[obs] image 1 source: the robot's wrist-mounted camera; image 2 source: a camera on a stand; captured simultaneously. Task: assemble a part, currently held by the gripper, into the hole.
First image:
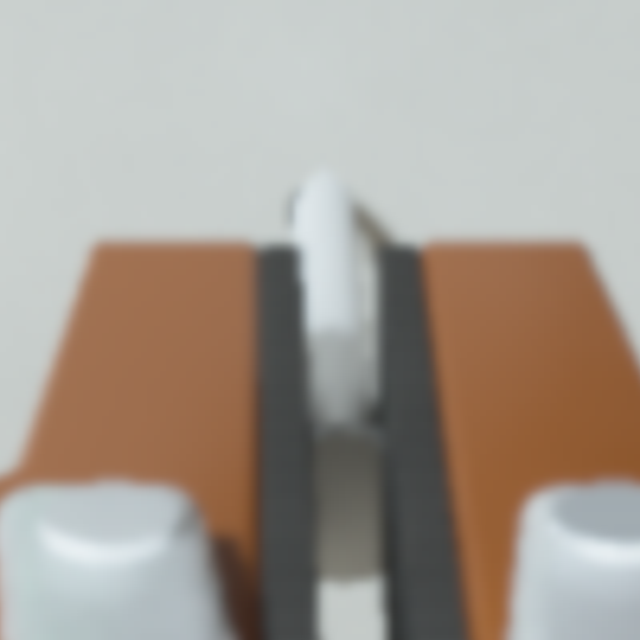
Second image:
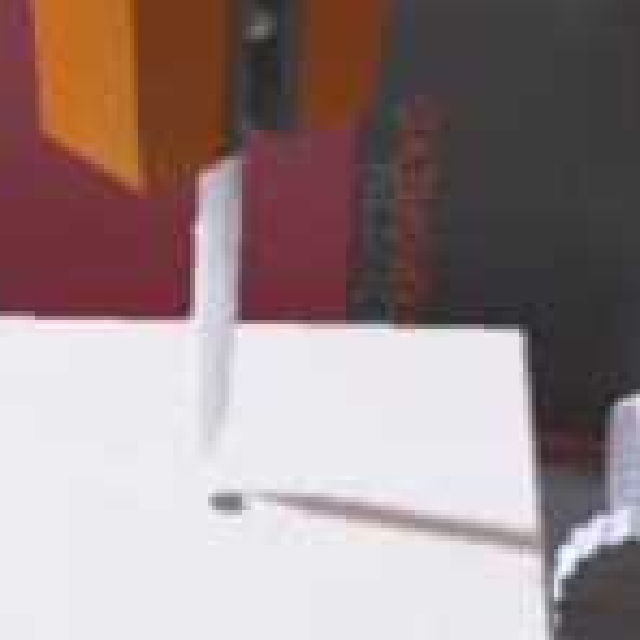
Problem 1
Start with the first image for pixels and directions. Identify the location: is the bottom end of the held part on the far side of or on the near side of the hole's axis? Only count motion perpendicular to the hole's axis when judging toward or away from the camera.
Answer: near side

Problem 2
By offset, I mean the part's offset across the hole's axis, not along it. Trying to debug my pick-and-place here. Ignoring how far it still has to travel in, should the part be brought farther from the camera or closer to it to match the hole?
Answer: Farther

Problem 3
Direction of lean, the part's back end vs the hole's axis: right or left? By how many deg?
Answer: 0 deg

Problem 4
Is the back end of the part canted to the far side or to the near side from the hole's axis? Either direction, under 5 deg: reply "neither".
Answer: neither

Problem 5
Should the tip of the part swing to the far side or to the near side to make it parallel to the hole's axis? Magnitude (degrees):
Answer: 2 deg to the far side

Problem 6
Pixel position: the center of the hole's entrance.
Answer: (320, 212)

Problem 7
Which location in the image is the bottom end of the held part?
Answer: (323, 173)

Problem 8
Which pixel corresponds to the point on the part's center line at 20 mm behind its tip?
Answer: (334, 343)

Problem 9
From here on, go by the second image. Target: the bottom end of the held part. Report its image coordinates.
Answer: (206, 456)

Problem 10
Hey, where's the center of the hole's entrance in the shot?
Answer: (230, 501)

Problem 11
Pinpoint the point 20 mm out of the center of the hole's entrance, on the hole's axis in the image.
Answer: (236, 258)

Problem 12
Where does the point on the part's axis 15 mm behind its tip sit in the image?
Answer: (216, 277)

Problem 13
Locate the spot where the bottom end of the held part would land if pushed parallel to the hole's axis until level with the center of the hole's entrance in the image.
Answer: (206, 485)

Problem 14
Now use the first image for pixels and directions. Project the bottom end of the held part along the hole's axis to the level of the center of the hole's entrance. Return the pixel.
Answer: (323, 157)

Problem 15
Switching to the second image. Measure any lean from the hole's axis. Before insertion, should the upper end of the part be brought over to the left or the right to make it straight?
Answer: left

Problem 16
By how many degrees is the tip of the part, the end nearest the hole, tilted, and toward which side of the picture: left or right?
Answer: 2° to the left
